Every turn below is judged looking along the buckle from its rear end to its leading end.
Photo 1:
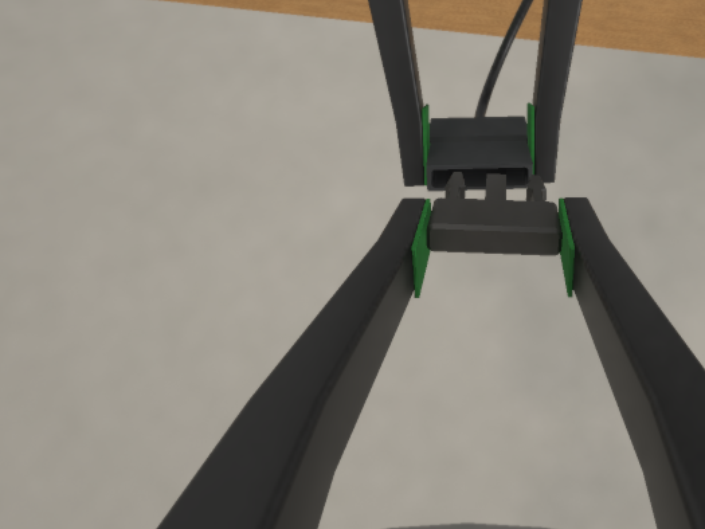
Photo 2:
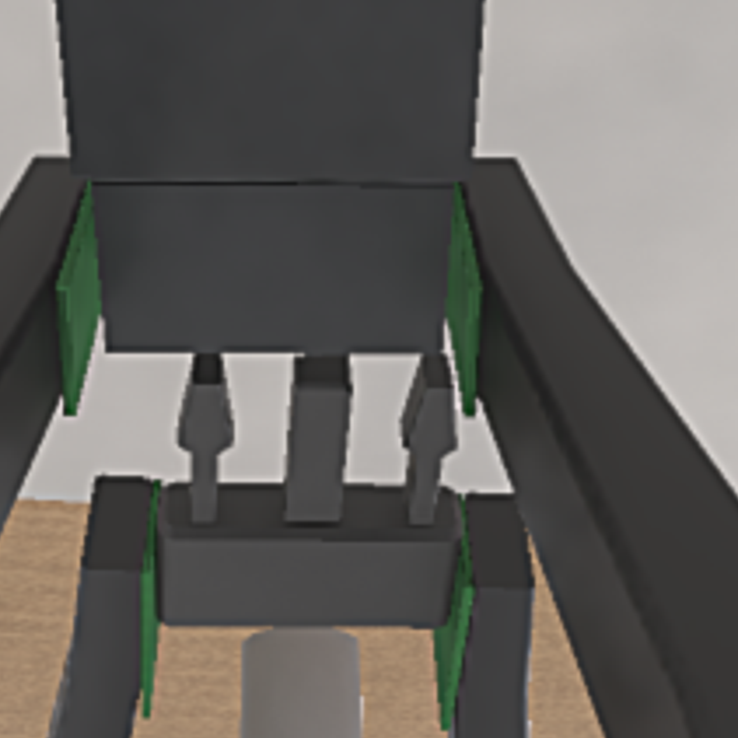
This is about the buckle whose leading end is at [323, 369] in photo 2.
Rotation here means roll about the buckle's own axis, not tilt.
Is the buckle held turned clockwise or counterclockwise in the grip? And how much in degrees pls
clockwise, 3 degrees

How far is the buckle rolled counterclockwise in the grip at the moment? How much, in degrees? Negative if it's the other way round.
-3
